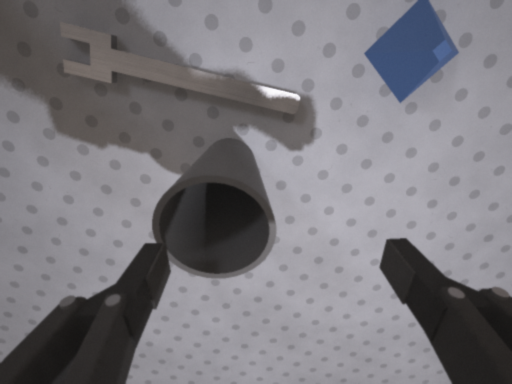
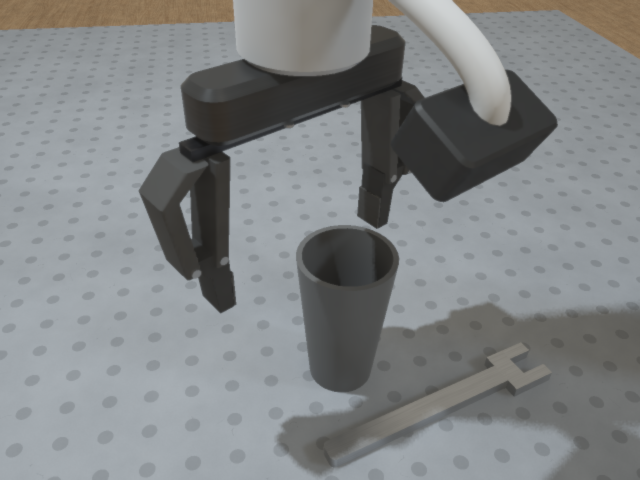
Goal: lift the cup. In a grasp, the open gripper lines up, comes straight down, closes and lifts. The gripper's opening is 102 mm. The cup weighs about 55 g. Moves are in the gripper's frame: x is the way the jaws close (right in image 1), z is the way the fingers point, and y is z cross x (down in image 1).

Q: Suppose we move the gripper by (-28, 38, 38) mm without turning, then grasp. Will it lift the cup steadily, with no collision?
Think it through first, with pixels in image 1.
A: Open fingertips: (152, 264) and (304, 261)
Their height above the table: 76 mm
Way in: clear.
Between the pads: nothing. They close 4 mm to the side of it.
Answer: No.

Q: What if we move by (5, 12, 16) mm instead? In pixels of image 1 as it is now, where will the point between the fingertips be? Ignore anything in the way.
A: (282, 253)

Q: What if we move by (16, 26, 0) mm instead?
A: (305, 293)
